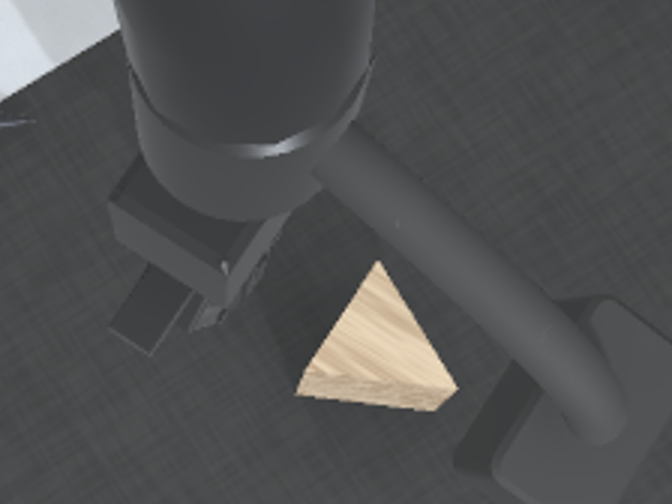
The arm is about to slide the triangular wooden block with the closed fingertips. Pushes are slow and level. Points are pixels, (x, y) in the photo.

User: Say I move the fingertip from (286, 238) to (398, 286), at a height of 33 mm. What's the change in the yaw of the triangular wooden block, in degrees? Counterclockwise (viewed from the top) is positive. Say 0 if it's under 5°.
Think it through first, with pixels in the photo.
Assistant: In the photo, it goes mostly right.
The center of mass is at (371, 353). Projected to the push's height, it's at (376, 346).
The push's line passes above the center of mass.
Pushing right, above the center of mass, turns it clockwise.
Answer: -40
